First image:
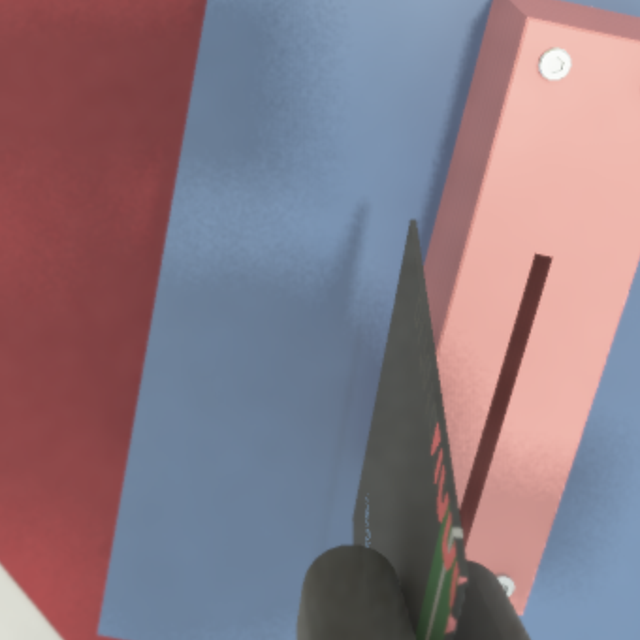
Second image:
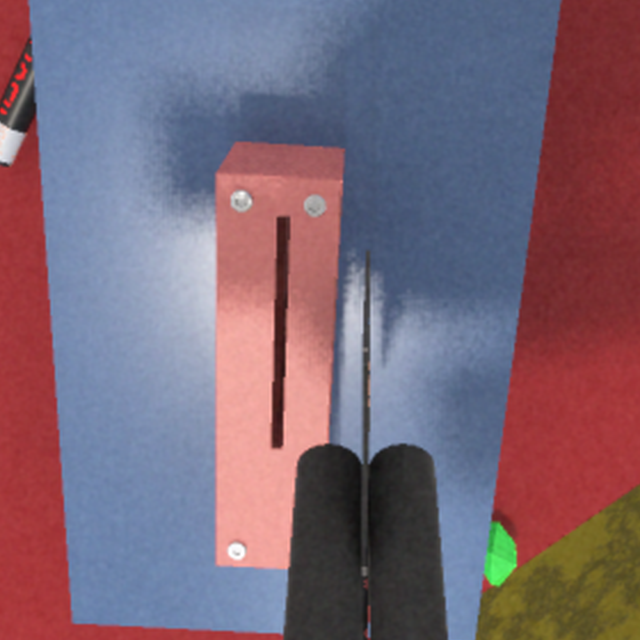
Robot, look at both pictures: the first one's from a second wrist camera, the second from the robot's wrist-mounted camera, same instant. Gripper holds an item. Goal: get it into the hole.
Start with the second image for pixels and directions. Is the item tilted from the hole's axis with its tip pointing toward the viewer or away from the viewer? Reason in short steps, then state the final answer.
If it were straight, the item would be seen about 22° from end-on
It's seen about 17° from end-on
Its tail end leans 22 - 17 = 5° toward the viewer, so its tip points away from the viewer
=> away

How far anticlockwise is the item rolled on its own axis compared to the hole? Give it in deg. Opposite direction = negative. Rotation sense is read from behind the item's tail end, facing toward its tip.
4

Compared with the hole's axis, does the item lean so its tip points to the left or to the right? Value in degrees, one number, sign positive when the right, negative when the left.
1

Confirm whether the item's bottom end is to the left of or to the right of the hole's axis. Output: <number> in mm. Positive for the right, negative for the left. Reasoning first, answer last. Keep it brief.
Tip at x=367, y=370, hole at x=280, y=338
Gap along the axis ≈ 4.7 mm
Pushed straight in, it lands at x=367, y=362
Its miss has a component of 89.4 px to the right
Scale that way ≈ 4.39 px/mm
Offset = 89.4 / 4.39 = 20.4 mm
=> 20.4

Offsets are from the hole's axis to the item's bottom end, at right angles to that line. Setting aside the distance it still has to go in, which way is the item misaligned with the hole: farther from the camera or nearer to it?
Farther

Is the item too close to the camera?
No.
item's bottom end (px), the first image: x=382, y=378
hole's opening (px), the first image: x=496, y=416
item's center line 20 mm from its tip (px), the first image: x=386, y=444
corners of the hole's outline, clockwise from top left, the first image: x=535, y=253, x=553, y=257, x=461, y=562, x=444, y=559
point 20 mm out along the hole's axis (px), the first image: x=512, y=473
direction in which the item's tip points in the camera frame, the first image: [0.04, -0.47, 0.88]
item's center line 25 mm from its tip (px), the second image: x=367, y=405
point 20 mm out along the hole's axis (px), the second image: x=273, y=371
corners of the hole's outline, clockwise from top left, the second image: x=277, y=215, x=290, y=216, x=282, y=449, x=270, y=448
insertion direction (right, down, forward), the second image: [0.00, -0.43, 0.90]
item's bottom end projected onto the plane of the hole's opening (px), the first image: x=381, y=366
